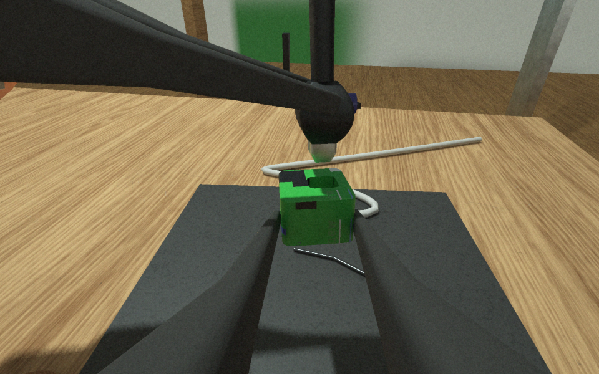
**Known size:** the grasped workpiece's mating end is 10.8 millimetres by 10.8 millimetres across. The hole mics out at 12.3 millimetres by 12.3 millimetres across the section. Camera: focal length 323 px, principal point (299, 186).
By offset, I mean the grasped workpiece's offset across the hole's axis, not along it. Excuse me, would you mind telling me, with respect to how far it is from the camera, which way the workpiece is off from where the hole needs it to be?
Too far from the camera
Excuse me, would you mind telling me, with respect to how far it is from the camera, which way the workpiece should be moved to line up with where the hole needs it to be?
Nearer the camera
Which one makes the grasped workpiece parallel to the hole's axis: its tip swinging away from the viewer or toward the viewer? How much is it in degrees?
away, 4°
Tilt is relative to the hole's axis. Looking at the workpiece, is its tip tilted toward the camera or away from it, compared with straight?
toward
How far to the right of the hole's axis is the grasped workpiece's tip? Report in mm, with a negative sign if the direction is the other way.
0
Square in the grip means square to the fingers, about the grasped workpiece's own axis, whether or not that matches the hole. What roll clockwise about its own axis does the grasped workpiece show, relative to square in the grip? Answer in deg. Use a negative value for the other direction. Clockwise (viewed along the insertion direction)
0
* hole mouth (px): (322, 182)
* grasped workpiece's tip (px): (322, 160)
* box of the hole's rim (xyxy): [306, 175, 339, 188]
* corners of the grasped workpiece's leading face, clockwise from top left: (313, 158), (328, 158), (331, 161), (315, 162)
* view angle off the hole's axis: 67°
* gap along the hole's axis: 9 mm
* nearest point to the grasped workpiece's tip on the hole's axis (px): (322, 162)
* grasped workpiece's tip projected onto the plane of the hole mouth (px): (321, 179)
